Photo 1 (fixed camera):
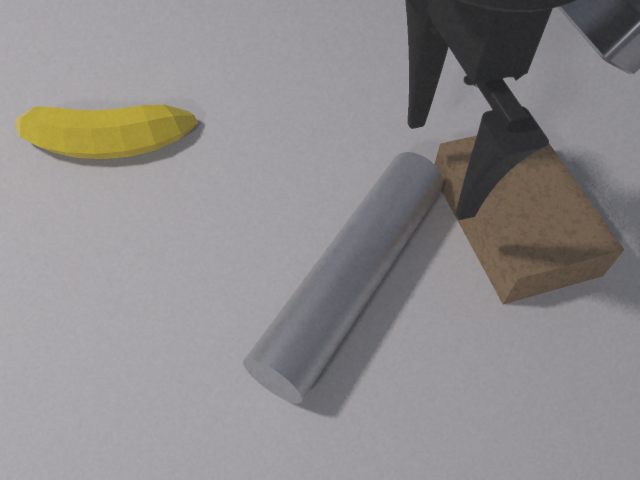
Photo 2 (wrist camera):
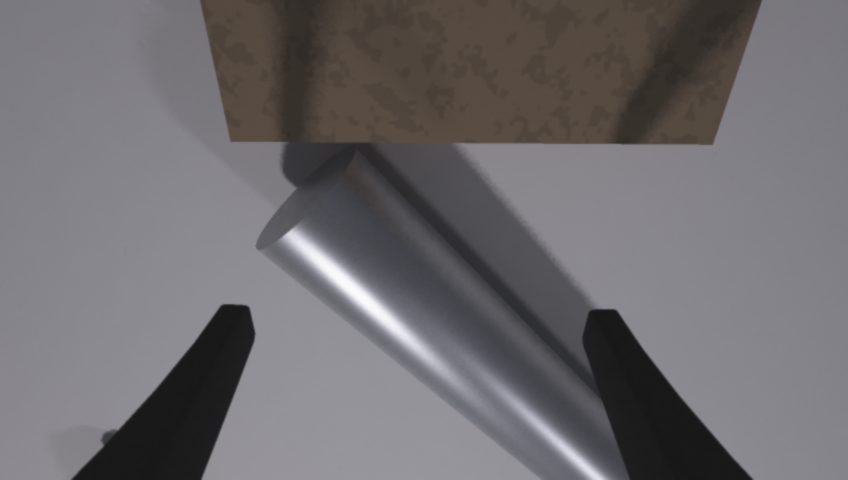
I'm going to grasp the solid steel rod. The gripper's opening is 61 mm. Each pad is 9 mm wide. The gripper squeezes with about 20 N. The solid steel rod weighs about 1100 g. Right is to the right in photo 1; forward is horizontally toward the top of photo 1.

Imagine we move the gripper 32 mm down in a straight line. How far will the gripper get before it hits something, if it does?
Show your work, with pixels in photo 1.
Path of the gripper's tip: (439, 168) to (428, 204)
Height above the table: 57 mm to 25 mm
After 23 mm, a finger hits the solid steel rod at (416, 154).
Answer: About 23 mm
